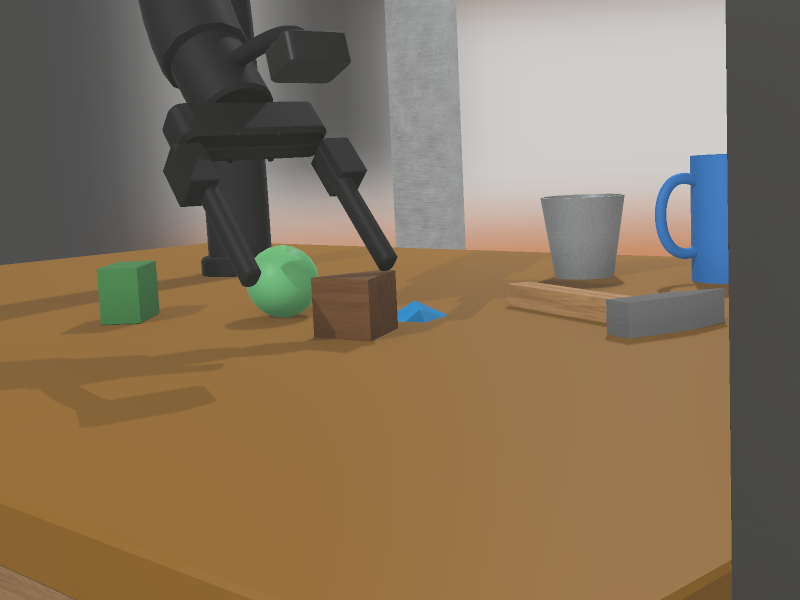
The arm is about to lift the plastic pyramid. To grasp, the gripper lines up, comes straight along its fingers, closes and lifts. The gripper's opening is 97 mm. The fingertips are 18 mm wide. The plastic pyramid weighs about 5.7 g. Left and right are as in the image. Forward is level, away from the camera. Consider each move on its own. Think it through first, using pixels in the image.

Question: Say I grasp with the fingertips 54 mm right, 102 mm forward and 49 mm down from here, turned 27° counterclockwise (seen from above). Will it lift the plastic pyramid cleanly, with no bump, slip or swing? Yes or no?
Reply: Open fingertips: (374, 327) and (432, 309)
Their height above the table: -1 mm
Way in: a finger hits the table at (422, 307).
Answer: No

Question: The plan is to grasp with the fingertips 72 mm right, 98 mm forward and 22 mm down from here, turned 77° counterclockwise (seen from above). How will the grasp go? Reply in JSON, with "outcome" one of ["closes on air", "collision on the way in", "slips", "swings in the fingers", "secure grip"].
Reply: Open fingertips: (402, 277) and (452, 288)
Their height above the table: 27 mm
Way in: clear.
Between the pads: nothing. They close 13 mm to the side of it.
Answer: {"outcome": "closes on air"}

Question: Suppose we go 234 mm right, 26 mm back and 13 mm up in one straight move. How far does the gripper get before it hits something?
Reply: Path of the gripper's tip: (323, 272) to (673, 239)
Height above the table: 48 mm to 62 mm
Nothing is in the way.
Answer: All the way

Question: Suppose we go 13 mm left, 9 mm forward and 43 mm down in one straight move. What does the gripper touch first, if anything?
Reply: Path of the gripper's tip: (323, 272) to (308, 333)
Height above the table: 48 mm to 5 mm
After 1 mm, a finger hits the trapezoidal wooden block at (383, 272).
Answer: The trapezoidal wooden block
